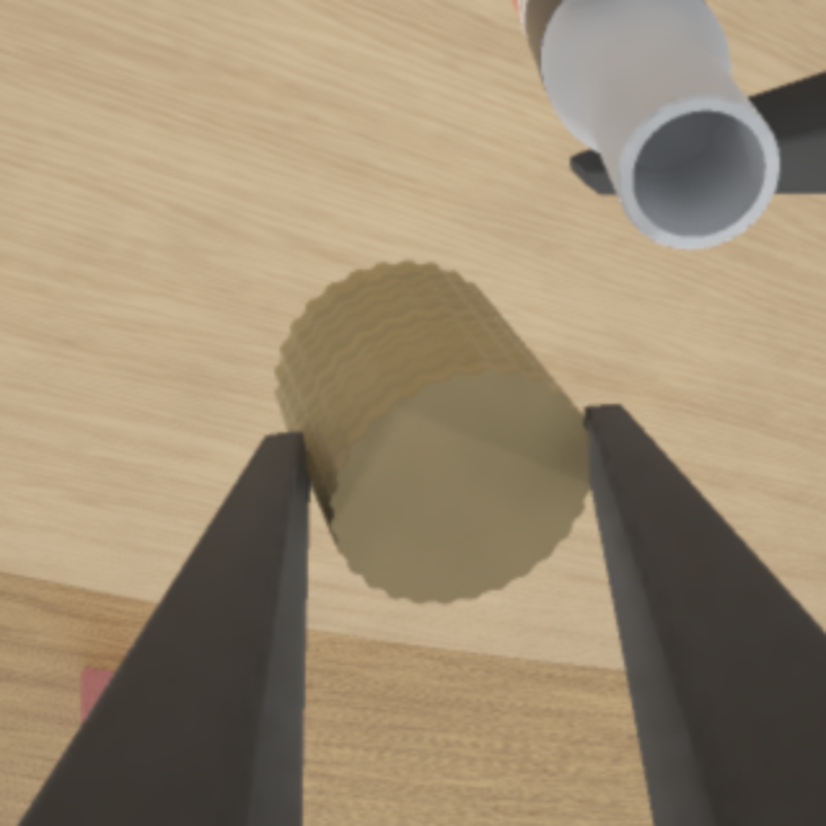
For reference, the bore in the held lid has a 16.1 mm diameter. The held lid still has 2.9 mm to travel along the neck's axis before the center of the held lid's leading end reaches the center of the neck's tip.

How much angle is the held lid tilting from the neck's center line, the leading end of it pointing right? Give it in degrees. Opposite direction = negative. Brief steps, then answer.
Leading end at (391, 369)
10 mm back along its center line: (427, 428)
If it were straight, that would be at (393, 436)
The difference has a component of 34.0 px right
At about 12.6 px/mm, that's 34.0 / 12.6 = 2.7 mm
Its rear end leans asin(2.7 / 10) = 16° that way, so its leading end points left
So: -16

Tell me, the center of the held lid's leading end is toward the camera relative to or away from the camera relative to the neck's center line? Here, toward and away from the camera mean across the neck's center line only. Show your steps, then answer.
Leading end at (391, 369), neck at (699, 175)
Gap along the axis ≈ 2.9 mm
Pushed straight on, it lands at (391, 352)
Its miss has a component of 94.6 px away from the camera
Scale that way ≈ 10.36 px/mm
Offset = 94.6 / 10.36 = 9.1 mm
So: away

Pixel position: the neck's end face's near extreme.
(684, 98)

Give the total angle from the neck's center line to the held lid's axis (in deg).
16
